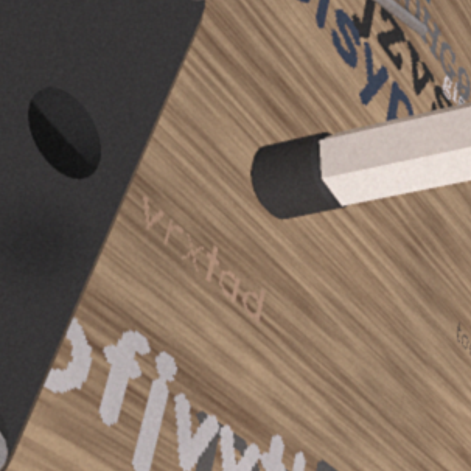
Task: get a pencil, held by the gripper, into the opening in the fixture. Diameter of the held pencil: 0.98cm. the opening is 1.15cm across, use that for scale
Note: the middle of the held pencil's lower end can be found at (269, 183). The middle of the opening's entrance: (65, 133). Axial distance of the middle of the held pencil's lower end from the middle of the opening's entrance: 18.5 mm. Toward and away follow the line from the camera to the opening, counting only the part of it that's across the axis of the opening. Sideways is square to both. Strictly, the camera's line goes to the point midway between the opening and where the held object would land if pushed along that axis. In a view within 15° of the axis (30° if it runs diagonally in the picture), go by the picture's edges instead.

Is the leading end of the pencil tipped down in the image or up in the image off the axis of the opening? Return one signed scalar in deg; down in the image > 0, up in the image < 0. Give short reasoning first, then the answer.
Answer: Leading end at (269, 183)
20 mm back along its center line: (398, 156)
If it were straight, that would be at (398, 150)
The difference has a component of 5.3 px down in the image
At about 8.19 px/mm, that's 5.3 / 8.19 = 0.6 mm
Its rear end leans asin(0.6 / 20) = 2° that way, so its leading end points up in the image
=> -2
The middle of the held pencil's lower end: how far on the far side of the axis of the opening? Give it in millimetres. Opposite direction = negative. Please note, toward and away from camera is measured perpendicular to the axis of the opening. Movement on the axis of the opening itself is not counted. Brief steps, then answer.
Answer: Leading end at (269, 183), opening at (65, 133)
Gap along the axis ≈ 18.5 mm
Pushed straight in, it lands at (160, 212)
Its miss has a component of 58.0 px farther from the camera
Scale that way ≈ 5.05 px/mm
Offset = 58.0 / 5.05 = 11.5 mm
=> 11.5
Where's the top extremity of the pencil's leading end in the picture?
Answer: (259, 154)
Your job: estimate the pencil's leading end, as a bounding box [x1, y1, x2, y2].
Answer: [250, 154, 287, 213]
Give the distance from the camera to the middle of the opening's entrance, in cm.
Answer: 16.2 cm
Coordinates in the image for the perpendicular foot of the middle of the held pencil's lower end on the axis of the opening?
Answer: (182, 98)
